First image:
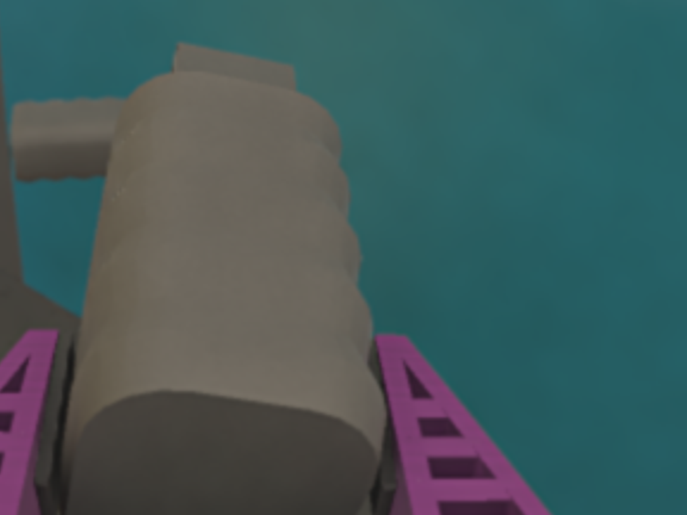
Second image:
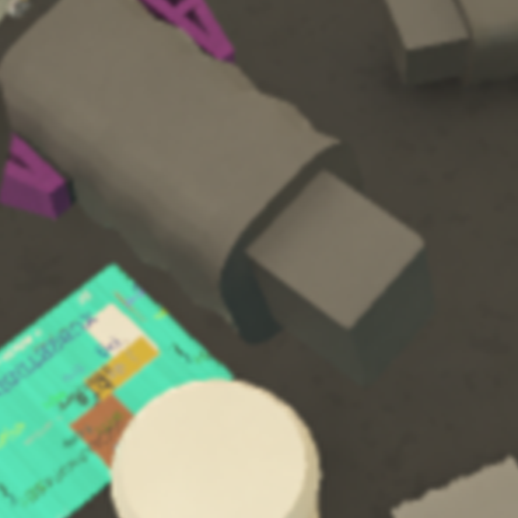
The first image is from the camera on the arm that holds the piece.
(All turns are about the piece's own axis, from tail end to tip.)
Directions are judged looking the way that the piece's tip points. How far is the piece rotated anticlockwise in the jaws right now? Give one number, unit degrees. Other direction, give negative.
-12
